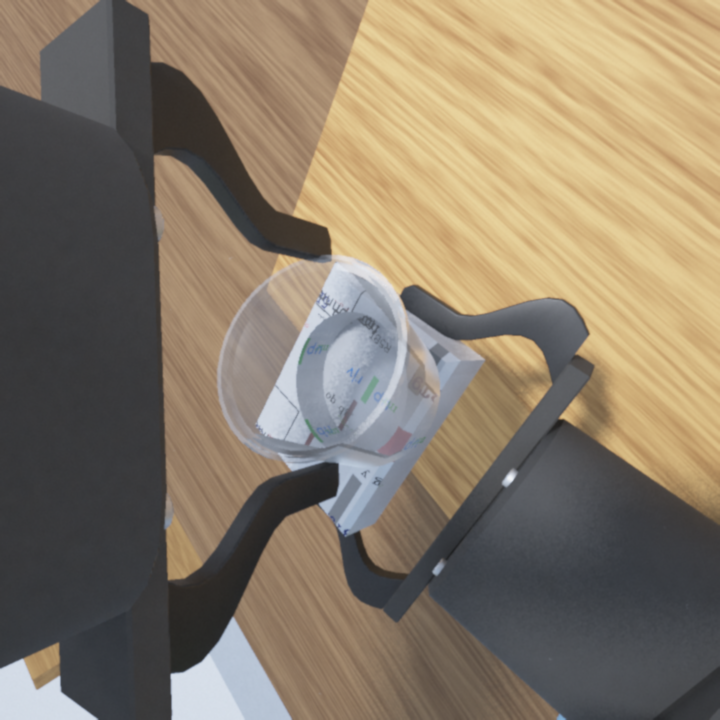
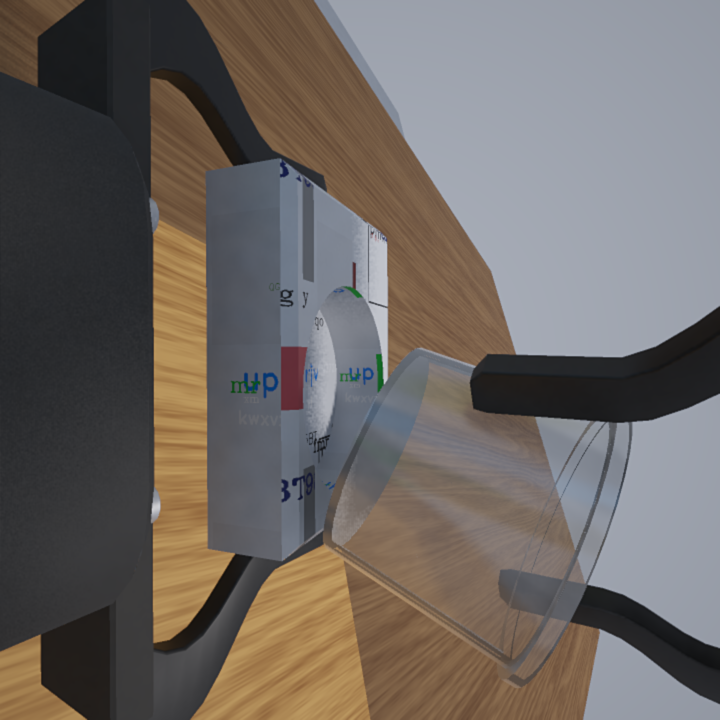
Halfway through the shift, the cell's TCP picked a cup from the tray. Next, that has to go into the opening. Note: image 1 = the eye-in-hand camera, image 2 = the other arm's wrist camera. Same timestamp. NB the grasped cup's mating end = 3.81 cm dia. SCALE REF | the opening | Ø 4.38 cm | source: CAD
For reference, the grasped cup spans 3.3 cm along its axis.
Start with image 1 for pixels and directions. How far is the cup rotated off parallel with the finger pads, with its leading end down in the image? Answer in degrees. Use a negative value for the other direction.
19
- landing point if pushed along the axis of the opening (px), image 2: (320, 443)
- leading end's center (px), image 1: (369, 393)
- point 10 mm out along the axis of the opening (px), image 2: (396, 389)
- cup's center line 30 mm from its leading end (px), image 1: (311, 356)
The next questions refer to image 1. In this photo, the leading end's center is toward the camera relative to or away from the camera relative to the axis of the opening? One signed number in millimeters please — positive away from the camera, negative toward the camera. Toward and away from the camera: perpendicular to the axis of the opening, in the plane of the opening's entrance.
-17.4
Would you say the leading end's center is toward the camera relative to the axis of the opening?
yes
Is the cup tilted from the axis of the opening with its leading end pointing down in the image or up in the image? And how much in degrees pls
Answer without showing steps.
down, 18 deg
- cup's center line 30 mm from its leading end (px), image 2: (548, 530)
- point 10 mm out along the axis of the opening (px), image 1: (324, 386)
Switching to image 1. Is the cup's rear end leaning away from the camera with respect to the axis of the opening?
no
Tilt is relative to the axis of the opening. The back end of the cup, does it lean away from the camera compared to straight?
No
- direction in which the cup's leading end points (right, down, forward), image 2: [-0.87, -0.38, 0.31]
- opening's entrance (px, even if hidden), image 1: (346, 384)
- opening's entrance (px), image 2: (351, 389)
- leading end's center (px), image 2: (380, 447)
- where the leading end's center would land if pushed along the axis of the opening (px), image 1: (394, 391)
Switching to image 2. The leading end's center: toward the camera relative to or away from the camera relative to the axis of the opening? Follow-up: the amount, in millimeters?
toward, 13.8 mm
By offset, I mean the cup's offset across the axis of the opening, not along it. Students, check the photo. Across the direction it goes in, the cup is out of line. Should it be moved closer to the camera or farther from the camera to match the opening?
Farther
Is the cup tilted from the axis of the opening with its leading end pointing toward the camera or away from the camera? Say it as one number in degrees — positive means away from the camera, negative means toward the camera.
-5
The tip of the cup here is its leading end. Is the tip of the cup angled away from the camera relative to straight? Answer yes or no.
no
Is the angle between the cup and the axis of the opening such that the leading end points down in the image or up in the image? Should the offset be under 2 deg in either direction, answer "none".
up
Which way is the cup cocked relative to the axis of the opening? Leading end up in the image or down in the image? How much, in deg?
up, 22 deg
